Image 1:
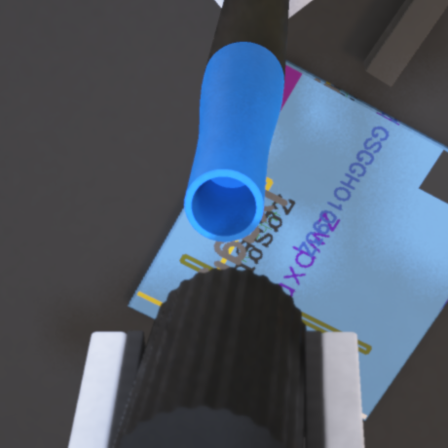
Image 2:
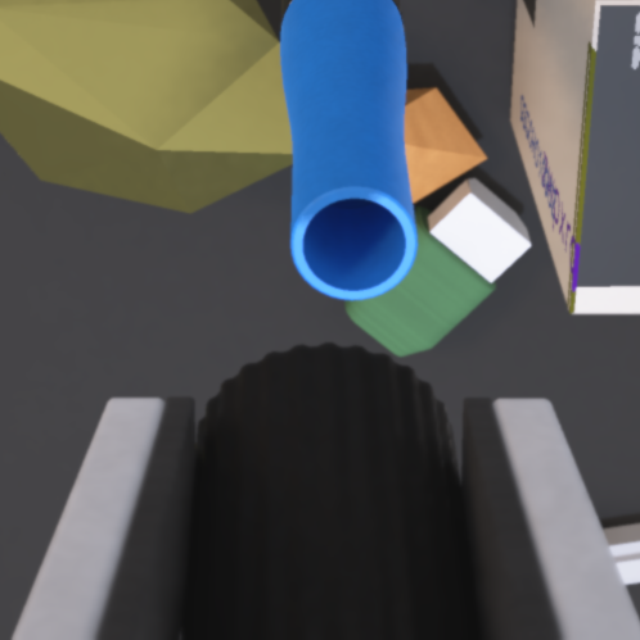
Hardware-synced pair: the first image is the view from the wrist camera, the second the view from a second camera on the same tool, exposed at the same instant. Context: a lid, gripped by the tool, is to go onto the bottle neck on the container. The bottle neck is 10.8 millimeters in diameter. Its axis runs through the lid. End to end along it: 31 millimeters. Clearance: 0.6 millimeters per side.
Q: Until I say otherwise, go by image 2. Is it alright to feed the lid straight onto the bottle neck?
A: No. Tilt the lid's rear end 5.2 degrees toward the camera, pivoting on its leading end. Move the lid 3 mm right and 1 mm away from the camera. Then guide it straight on.
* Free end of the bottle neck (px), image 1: (223, 206)
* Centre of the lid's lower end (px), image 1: (230, 339)
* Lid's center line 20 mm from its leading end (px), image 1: (213, 429)
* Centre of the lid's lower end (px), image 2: (324, 448)
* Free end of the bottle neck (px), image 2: (354, 245)
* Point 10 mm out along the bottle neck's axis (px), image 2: (357, 300)
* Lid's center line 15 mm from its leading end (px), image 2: (330, 609)
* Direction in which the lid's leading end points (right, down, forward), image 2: [0.00, -0.54, 0.84]
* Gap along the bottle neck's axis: 33 mm
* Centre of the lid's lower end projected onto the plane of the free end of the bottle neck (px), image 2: (321, 232)
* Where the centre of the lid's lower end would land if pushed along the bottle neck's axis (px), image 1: (244, 215)
